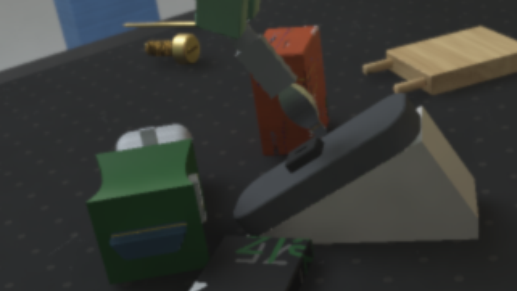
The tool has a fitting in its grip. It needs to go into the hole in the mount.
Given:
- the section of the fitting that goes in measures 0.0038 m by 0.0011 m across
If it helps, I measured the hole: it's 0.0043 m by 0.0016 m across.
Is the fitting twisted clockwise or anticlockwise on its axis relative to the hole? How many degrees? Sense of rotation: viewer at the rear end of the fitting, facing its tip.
Hard to tell from this view: somewhere between 31° clockwise and 29° anticlockwise. A closer look or another angle would help.

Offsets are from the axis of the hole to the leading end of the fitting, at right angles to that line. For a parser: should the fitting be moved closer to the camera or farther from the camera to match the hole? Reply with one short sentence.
It should be moved farther from the camera.

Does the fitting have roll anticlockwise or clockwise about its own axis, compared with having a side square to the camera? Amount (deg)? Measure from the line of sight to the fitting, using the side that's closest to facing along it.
Hard to tell from this view: somewhere between 50° clockwise and 11° anticlockwise. I'd look again from closer, or from another side.
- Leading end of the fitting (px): (323, 135)
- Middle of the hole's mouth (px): (301, 149)
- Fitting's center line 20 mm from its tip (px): (283, 86)
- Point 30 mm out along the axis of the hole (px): (240, 74)
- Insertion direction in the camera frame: [0.61, 0.72, 0.33]
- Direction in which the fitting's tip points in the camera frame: [0.62, 0.68, 0.39]

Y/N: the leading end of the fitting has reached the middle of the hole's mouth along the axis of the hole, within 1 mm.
Yes
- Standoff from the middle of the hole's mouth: 0.2 mm
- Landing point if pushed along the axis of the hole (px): (324, 136)
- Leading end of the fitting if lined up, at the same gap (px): (300, 149)
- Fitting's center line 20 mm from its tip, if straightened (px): (283, 84)
